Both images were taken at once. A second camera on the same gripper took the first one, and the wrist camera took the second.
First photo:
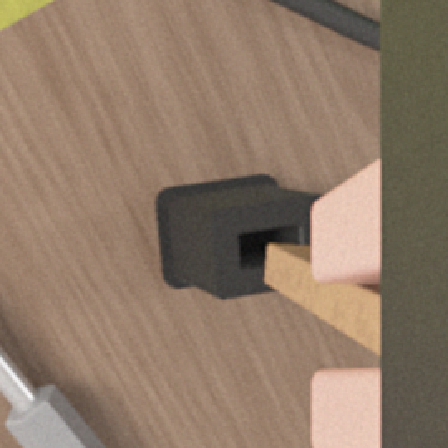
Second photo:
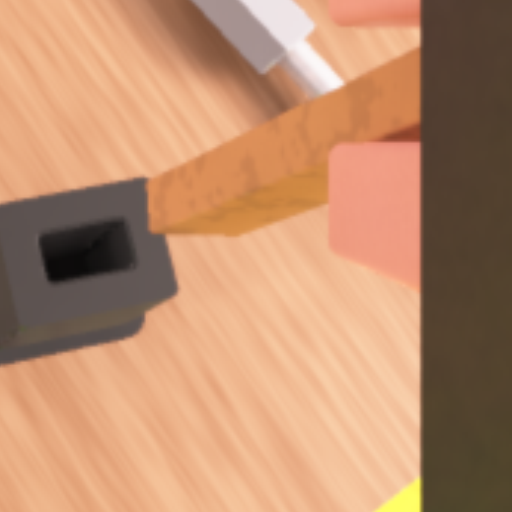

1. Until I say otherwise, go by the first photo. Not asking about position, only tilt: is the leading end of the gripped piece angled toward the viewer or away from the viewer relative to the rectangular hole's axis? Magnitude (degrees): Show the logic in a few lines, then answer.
If it were straight, the gripped piece would be seen about 26° from end-on
It's seen about 16° from end-on
Its back end leans 26 - 16 = 10° toward the viewer, so its leading end points away from the viewer
=> Away, 10°
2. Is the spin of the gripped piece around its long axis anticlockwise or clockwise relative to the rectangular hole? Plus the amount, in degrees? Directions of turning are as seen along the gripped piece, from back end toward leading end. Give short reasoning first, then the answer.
Across its leading end, its midline runs from (301, 285) to (305, 245)
Matched to the rectangular hole, that would run from (304, 285) to (301, 245)
So it's rolled about 10° clockwise
=> Clockwise, 10°
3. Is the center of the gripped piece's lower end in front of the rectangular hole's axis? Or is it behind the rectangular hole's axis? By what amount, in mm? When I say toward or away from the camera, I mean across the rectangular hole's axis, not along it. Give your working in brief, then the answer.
The first photo: leading end at (303, 265), rectangular hole at (270, 247)
The second photo: leading end at (194, 208), rectangular hole at (86, 250)
Let g be the gap along the axis, d the offset away from the first photo's camera, and s the offset downward in the first photo
s ≈ 1.2 mm
In the first photo it looks 5.3 mm out along the axis: 0.42 g + 0.91 d - 0.01 s = 5.3
In the second photo it looks 11.7 mm out along the axis: 0.29 g - 0.58 d + 0.76 s = 11.7
Solving: g = 25.4 mm, d = -5.9 mm
=> In front, 5.9 mm
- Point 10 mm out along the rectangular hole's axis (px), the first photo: (295, 255)
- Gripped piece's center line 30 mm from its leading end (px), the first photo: (366, 296)
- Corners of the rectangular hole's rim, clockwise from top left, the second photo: (37, 234), (124, 218), (135, 266), (48, 283)
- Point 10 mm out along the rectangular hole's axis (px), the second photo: (105, 234)
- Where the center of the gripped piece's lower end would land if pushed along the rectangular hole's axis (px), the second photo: (134, 252)
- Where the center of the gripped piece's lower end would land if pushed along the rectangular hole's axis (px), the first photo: (238, 244)
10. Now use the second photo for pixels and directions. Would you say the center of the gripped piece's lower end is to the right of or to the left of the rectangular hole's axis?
Right
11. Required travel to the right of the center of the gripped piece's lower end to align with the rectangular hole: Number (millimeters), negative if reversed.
-6.0
